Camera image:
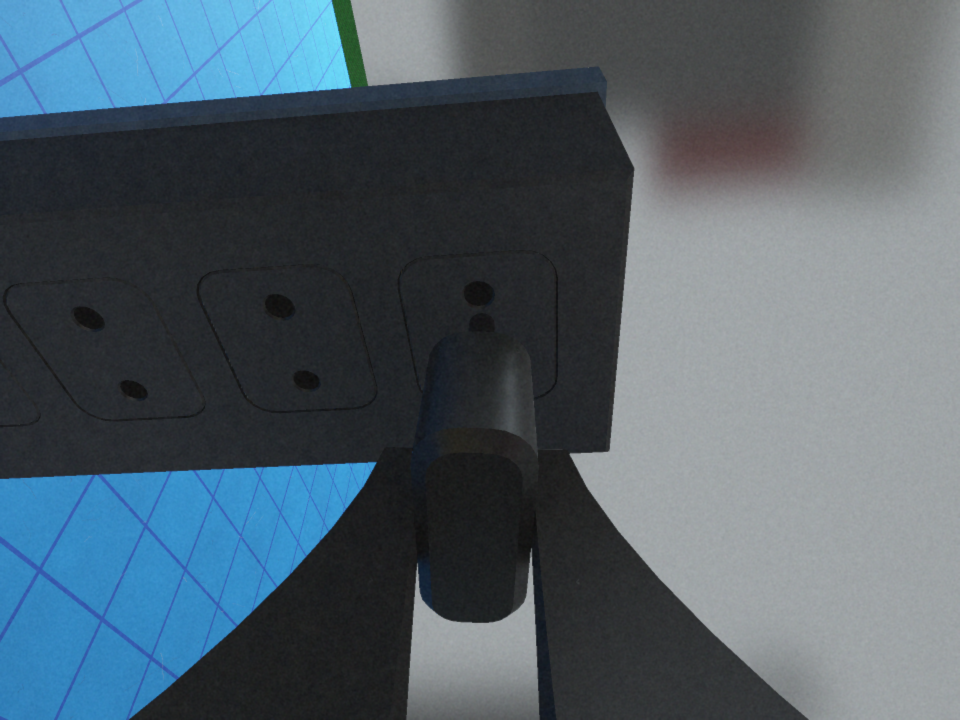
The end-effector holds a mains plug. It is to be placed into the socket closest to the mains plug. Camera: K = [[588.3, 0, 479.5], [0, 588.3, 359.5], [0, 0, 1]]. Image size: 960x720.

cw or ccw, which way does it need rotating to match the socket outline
ccw
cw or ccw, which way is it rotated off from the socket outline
cw
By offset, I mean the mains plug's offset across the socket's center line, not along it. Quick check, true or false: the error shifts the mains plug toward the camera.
True
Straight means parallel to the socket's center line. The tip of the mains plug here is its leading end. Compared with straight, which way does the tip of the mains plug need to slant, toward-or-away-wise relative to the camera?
Toward the camera
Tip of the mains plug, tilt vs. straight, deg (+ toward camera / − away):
-6°
